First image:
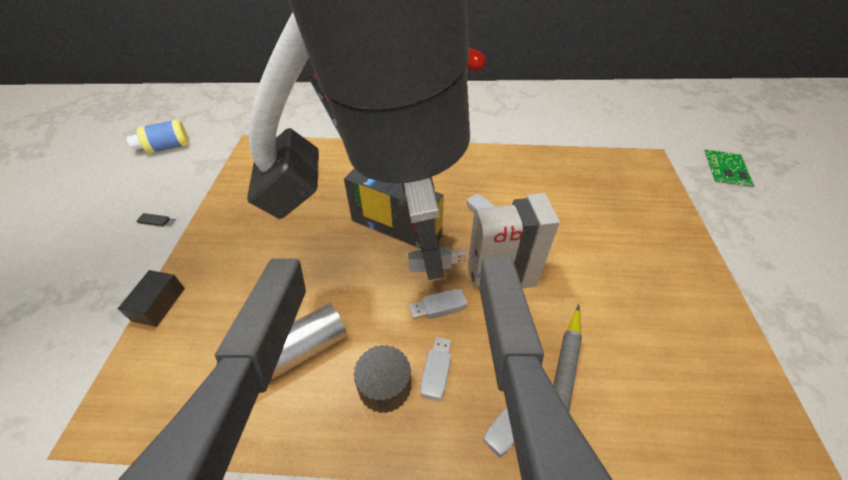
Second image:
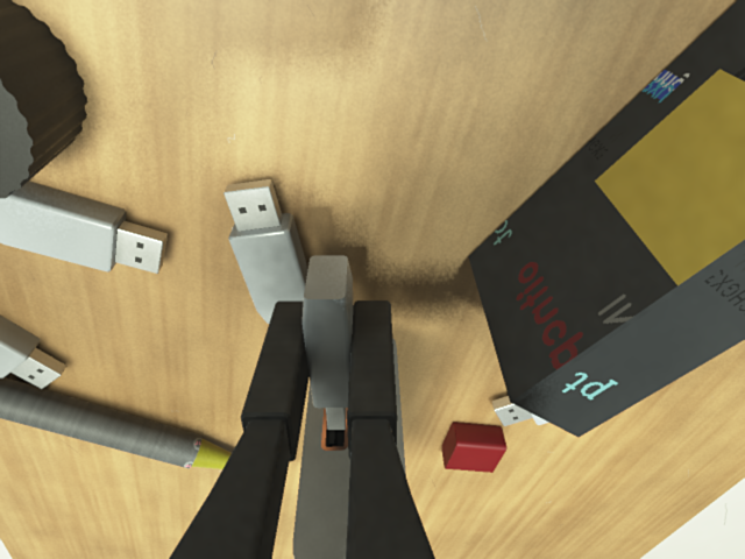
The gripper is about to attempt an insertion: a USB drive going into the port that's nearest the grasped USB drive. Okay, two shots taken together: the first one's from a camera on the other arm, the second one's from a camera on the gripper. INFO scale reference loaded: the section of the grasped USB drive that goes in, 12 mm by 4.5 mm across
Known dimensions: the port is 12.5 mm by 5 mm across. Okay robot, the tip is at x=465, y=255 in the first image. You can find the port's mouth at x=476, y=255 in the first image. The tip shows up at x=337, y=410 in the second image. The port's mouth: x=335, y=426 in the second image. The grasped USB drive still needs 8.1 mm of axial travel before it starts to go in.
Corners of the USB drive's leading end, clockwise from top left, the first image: x=465, y=248, x=467, y=252, x=465, y=262, x=464, y=257
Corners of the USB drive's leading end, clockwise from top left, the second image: x=330, y=392, x=347, y=391, x=345, y=430, x=327, y=430
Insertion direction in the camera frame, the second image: [0.01, 0.78, 0.63]
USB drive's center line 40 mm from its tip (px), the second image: x=328, y=294
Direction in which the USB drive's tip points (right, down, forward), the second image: [0.01, 0.78, 0.63]
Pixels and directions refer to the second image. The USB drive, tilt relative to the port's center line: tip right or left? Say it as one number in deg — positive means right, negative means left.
0
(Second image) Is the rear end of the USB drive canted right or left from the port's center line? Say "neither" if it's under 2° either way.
neither
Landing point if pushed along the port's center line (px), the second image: x=339, y=428
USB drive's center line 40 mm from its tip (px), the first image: x=414, y=261
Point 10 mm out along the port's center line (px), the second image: x=333, y=403
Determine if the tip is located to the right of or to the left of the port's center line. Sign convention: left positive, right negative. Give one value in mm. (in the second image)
-1.0
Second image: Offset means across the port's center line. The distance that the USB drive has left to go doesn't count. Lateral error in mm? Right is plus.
1.0 mm
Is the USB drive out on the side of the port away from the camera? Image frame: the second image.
No
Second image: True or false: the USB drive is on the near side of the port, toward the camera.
True
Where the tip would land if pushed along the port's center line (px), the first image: x=475, y=254
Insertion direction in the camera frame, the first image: [0.99, -0.12, 0.10]
